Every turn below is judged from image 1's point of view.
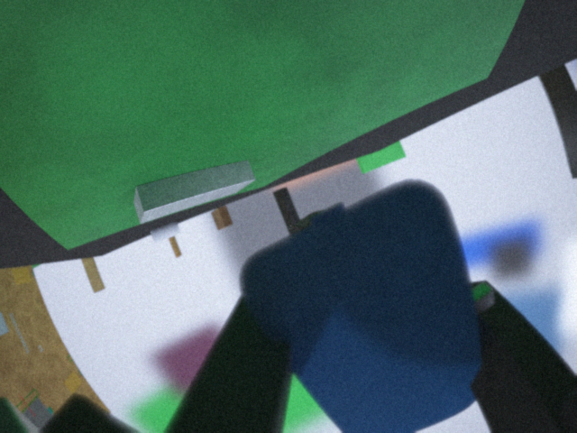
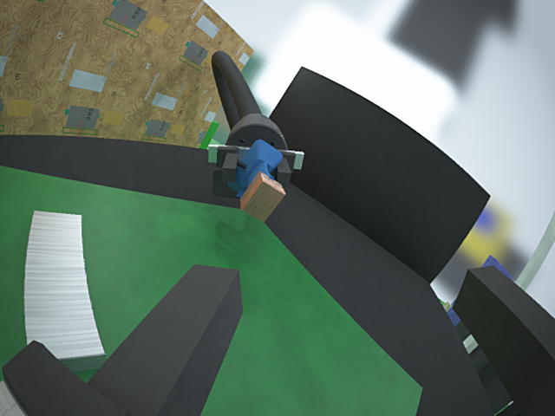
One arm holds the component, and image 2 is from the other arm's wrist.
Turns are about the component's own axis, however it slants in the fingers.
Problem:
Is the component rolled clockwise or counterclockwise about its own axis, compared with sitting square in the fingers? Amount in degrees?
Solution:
29° counterclockwise
